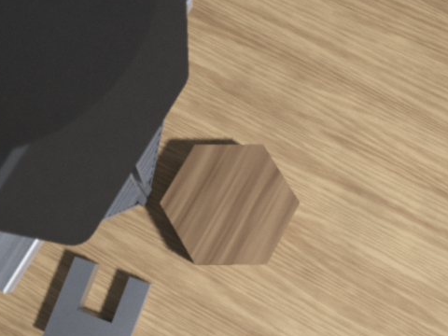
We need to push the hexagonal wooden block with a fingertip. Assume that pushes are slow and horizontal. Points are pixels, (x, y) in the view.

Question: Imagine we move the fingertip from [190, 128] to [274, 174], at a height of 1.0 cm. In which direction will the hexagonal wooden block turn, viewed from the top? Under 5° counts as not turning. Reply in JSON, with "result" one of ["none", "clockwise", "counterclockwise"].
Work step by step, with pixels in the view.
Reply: In the view, it goes mostly right.
The center of mass is at [228, 206].
The push's line passes above the center of mass.
Pushing right, above the center of mass, turns it clockwise.
Answer: {"result": "clockwise"}
